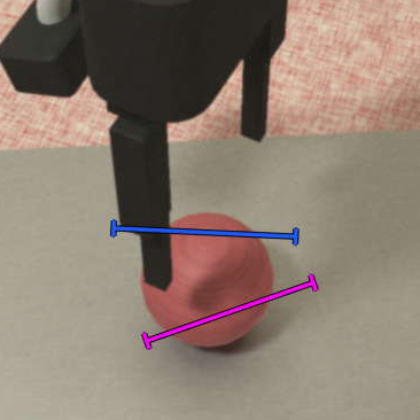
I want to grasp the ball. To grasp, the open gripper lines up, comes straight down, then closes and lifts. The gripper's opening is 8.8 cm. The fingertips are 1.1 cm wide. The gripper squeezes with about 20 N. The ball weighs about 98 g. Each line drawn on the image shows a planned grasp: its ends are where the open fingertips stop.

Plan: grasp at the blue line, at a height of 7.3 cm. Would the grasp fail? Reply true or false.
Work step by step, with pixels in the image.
Open fingertips: [113, 228] and [295, 236]
Way in: clear.
Between the pads: nothing. They close 0.5 cm short of it.
Answer: true
